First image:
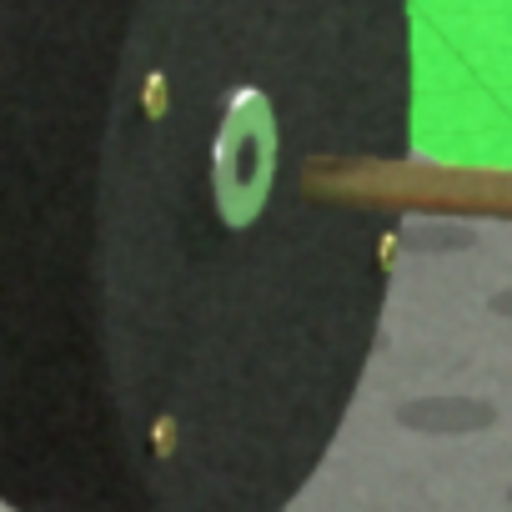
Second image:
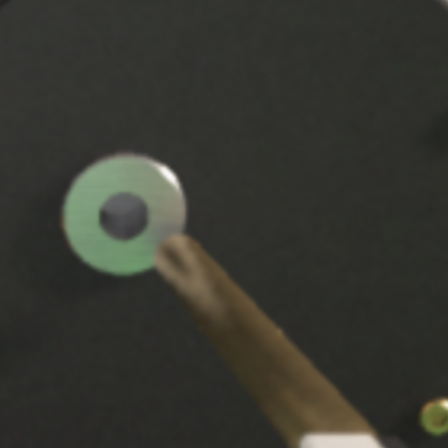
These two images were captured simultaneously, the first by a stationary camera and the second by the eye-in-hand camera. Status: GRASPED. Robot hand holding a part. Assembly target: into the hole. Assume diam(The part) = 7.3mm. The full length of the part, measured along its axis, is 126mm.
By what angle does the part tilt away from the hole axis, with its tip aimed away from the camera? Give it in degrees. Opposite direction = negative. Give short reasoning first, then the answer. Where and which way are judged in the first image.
Tip at [308, 181]
20 mm back along its center line: [445, 189]
If it were straight, that would be at [441, 199]
The difference has a component of 3.0 px away from the camera
At about 2.6 px/mm, that's 3.0 / 2.6 = 1.2 mm
Its rear end leans asin(1.2 / 20) = 3° that way, so its tip points toward the camera
Answer: -3
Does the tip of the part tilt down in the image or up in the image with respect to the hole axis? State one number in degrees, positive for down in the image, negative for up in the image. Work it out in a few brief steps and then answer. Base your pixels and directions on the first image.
Tip at [308, 181]
20 mm back along its center line: [445, 189]
If it were straight, that would be at [441, 199]
The difference has a component of 10.3 px up in the image
At about 7.22 px/mm, that's 10.3 / 7.22 = 1.4 mm
Its rear end leans asin(1.4 / 20) = 4° that way, so its tip points down in the image
Answer: +4
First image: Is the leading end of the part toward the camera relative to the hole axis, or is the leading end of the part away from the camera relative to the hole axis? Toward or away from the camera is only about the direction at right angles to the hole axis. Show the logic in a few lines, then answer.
The first image: tip at [308, 181], hole at [247, 160]
The second image: tip at [177, 257], hole at [123, 216]
Let g be the gap along the axis, d the offset away from the first image's camera, and s the offset downward in the first image
s ≈ 1.7 mm
In the first image it looks 8.8 mm out along the axis: 0.92 g + 0.4 d = 8.8
In the second image it looks 6.4 mm across the axis (right is positive): 0.79 d - 0.61 s = 6.4
Solving: g = 5.5 mm, d = 9.4 mm
Answer: Away
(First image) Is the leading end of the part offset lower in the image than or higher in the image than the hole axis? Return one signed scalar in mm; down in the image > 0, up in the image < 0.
+1.7
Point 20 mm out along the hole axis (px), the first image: [381, 178]
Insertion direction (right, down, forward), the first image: [-0.96, -0.13, 0.26]
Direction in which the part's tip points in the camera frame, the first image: [-0.98, -0.06, 0.21]
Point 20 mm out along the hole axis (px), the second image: [131, 247]
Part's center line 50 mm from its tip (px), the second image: [249, 343]
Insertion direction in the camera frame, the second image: [0.07, -0.30, 0.95]
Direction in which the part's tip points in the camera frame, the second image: [-0.01, -0.26, 0.97]
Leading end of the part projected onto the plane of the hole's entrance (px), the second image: [174, 249]
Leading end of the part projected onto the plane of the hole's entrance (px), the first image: [272, 176]
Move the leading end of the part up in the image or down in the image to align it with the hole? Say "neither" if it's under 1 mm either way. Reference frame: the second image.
Up
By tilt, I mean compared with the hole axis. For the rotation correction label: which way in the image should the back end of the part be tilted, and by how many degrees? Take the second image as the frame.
Left, 5°
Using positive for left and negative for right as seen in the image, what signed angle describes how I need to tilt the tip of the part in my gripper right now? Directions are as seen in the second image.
-5°
